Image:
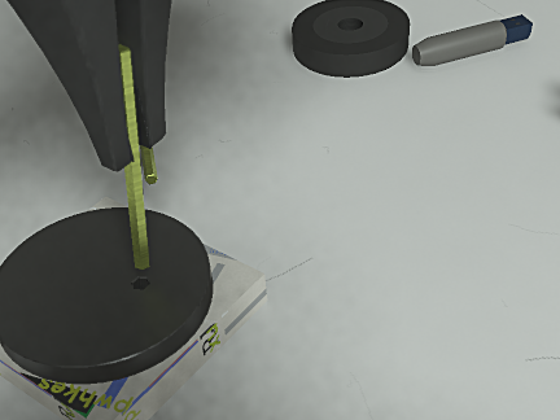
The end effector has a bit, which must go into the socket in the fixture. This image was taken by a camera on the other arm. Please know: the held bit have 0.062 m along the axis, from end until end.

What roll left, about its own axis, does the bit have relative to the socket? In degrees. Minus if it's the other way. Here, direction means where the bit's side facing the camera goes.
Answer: 16

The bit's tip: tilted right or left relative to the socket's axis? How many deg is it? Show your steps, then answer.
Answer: Tip at x=142, y=265
50 mm back along its center line: x=125, y=98
If it were straight, that would be at x=99, y=107
The difference has a component of 28.1 px right
At about 4.38 px/mm, that's 28.1 / 4.38 = 6.4 mm
Its rear end leans asin(6.4 / 50) = 7° that way, so its tip points left
Final answer: 7° left

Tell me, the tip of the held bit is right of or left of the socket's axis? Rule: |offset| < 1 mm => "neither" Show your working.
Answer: Tip at x=142, y=265, socket at x=140, y=282
Gap along the axis ≈ 4.0 mm
Pushed straight in, it lands at x=145, y=275
Its miss has a component of 6.4 px right
Scale that way ≈ 3.61 px/mm
Offset = 6.4 / 3.61 = 1.8 mm
Final answer: Right

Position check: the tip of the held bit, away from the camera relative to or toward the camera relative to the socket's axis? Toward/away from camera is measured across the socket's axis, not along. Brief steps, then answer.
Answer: Tip at x=142, y=265, socket at x=140, y=282
Gap along the axis ≈ 4.0 mm
Pushed straight in, it lands at x=145, y=275
Its miss has a component of 5.9 px away from the camera
Scale that way ≈ 2.46 px/mm
Offset = 5.9 / 2.46 = 2.4 mm
Final answer: Away

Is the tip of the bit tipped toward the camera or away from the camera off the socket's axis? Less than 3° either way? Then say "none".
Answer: none

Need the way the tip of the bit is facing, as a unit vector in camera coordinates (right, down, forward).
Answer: [-0.03, 0.71, 0.71]

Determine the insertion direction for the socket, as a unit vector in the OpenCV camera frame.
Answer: [0.08, 0.66, 0.75]

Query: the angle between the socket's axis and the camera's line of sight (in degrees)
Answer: 47
